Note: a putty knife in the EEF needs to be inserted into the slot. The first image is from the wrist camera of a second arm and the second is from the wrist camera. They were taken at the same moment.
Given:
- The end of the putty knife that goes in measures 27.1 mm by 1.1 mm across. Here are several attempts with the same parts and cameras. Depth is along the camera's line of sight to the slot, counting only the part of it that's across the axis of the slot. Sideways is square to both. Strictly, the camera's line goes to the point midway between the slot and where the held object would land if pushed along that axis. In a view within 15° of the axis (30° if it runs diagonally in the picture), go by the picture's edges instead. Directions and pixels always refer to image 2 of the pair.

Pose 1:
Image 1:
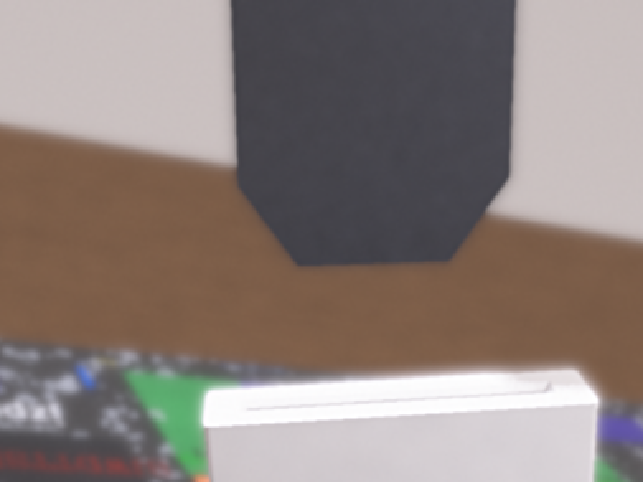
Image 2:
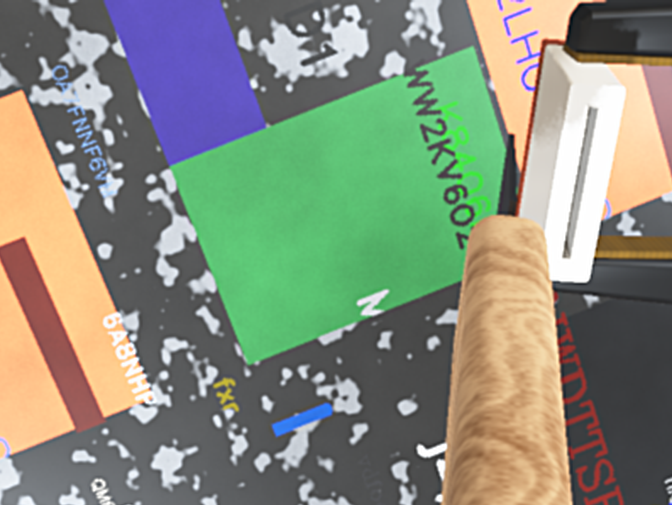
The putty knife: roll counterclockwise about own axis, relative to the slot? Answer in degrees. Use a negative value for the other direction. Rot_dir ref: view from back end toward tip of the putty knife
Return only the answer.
-0.2
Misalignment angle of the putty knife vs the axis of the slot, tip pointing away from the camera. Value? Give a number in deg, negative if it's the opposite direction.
+5.6

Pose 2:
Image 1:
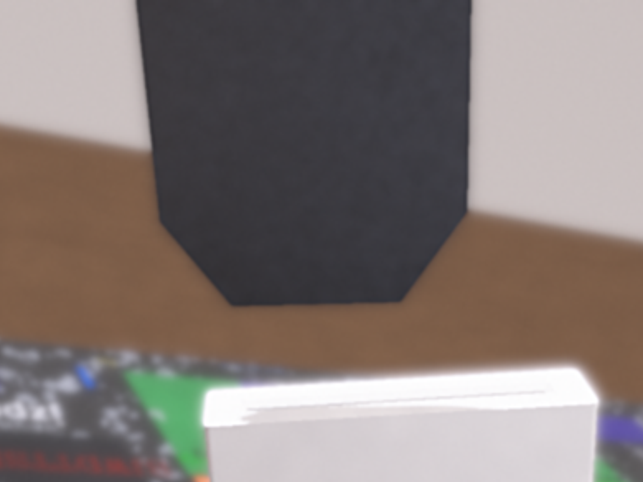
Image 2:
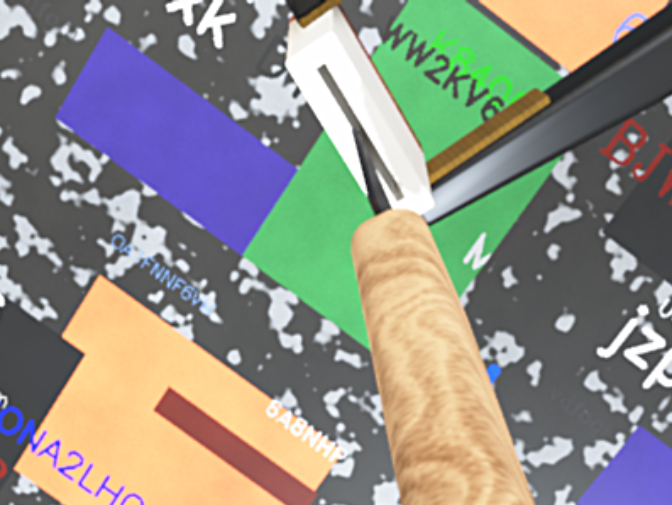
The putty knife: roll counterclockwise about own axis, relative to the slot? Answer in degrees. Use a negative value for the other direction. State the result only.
-7.2
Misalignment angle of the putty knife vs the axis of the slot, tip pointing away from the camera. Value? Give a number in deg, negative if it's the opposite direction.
+1.3

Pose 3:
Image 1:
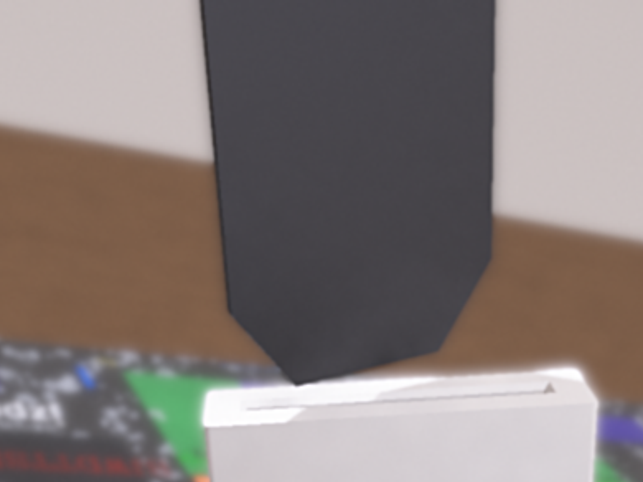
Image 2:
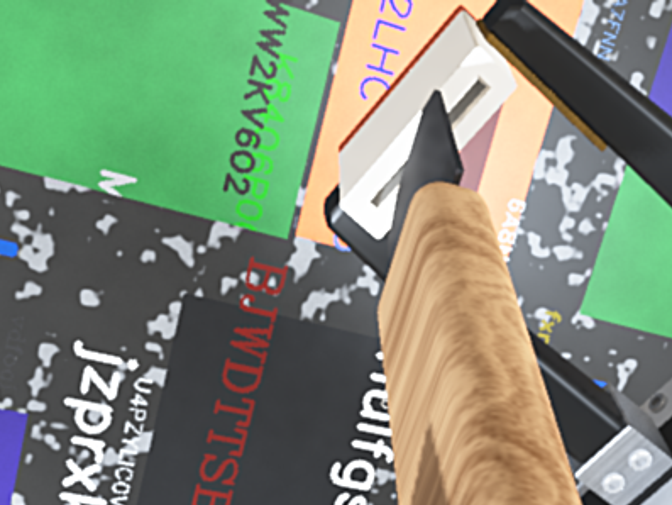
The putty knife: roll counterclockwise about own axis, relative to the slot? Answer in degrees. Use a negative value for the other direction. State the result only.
+25.7
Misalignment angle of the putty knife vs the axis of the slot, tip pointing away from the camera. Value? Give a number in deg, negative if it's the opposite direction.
-1.5

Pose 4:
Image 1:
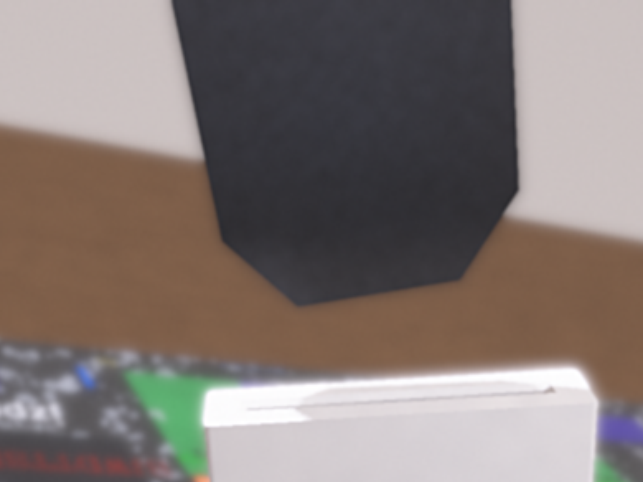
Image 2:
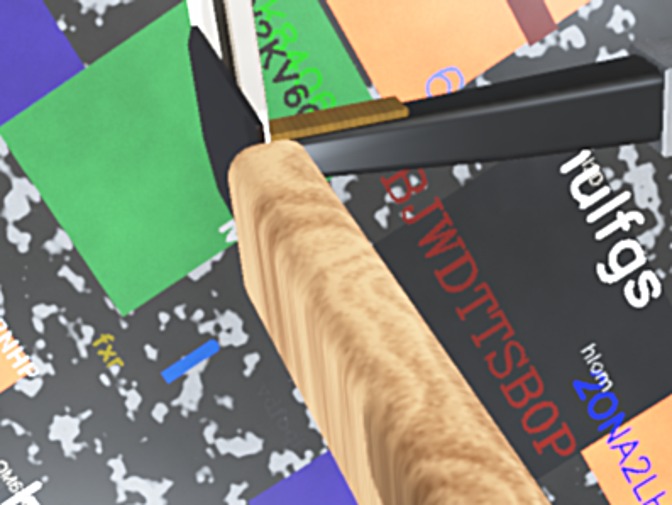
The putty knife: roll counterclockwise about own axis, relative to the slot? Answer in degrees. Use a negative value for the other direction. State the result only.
-0.6
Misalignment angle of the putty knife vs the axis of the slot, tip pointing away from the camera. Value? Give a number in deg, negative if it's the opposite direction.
-4.0

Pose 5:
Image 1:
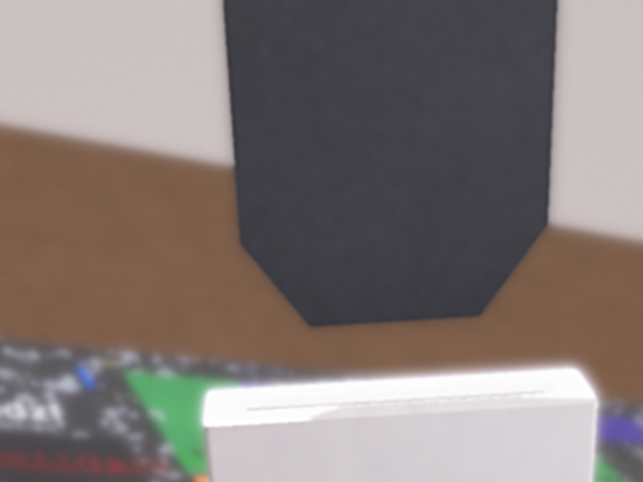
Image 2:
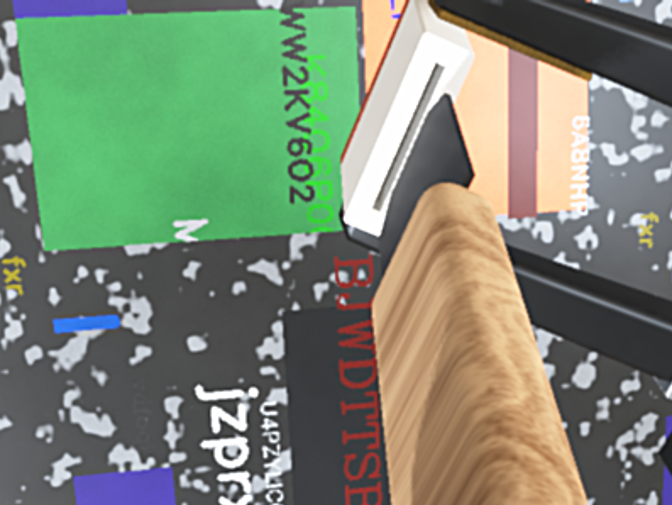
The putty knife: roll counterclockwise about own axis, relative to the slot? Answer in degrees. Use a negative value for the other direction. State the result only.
0.0
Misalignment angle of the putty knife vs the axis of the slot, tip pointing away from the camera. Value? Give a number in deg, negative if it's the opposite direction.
0.0

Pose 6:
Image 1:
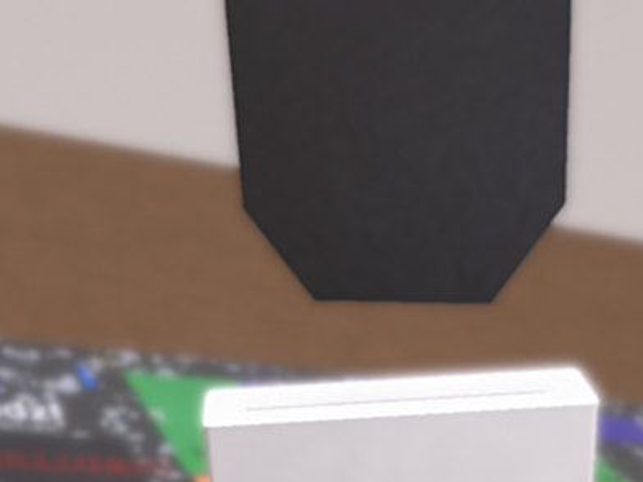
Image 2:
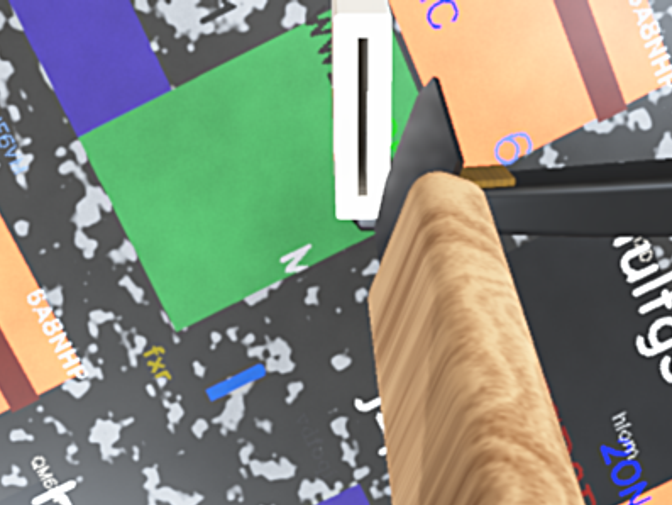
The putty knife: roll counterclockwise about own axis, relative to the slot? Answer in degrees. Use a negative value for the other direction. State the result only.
-20.3
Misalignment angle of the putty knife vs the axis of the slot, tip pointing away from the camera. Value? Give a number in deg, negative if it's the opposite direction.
-1.3
